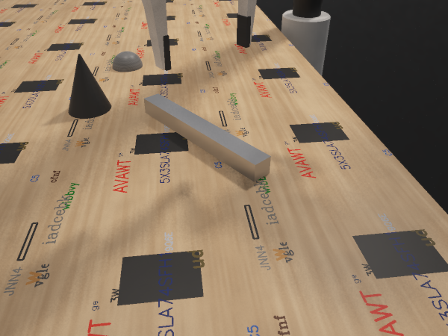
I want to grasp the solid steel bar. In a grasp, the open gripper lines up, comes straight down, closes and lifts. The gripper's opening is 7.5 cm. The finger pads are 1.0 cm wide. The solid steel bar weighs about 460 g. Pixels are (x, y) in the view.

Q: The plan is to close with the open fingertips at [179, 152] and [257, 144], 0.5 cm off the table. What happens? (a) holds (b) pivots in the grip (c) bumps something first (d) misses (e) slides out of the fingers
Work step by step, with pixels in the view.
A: Way in: clear.
The fingers overlap it by 1.2 cm from their tips.
Width at the pads: 2.8 cm
Once gripped, the pads press on it about 15° from head-on.
Weight: about 460 g
Center of mass: [199, 131], 3.4 cm horizontally from the middle of where it's gripped
That's more twist than the pads can resist.
Answer: b
